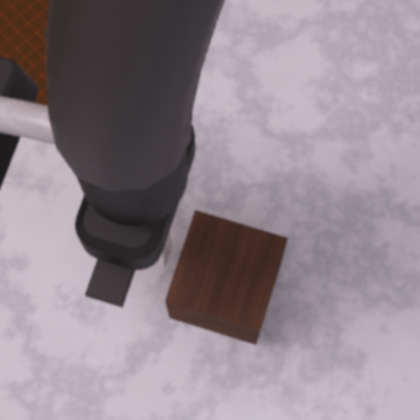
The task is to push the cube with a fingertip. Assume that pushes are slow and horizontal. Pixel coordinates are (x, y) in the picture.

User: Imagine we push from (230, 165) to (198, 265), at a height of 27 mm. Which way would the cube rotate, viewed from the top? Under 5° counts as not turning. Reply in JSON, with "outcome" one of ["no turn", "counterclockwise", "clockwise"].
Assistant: {"outcome": "counterclockwise"}
